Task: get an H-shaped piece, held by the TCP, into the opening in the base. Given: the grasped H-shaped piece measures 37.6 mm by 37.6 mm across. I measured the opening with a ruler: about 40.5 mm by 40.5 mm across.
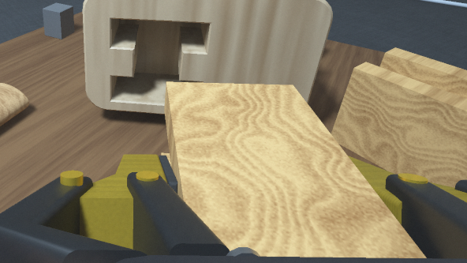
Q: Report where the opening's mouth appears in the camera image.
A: (157, 65)
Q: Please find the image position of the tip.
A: (221, 133)
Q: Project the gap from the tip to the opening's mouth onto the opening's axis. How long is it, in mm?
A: 44 mm
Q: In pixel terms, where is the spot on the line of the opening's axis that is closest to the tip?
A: (153, 126)
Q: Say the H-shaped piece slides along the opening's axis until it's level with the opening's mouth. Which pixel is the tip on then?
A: (207, 69)
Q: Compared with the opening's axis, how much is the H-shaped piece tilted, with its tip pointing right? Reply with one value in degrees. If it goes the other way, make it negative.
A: -4
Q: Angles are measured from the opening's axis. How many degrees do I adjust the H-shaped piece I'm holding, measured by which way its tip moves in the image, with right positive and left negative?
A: 4°
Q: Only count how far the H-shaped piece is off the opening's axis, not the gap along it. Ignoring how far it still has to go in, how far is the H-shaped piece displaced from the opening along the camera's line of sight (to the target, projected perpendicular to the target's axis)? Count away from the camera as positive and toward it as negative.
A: +4 mm
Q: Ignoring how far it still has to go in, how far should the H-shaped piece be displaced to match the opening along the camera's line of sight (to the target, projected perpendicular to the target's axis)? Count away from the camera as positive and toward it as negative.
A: -4 mm
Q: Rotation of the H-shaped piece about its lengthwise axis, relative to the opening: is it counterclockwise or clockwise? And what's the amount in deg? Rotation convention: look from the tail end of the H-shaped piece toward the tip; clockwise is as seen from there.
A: 0°
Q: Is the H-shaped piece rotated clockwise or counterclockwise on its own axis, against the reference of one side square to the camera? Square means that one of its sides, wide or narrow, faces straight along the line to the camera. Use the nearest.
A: clockwise
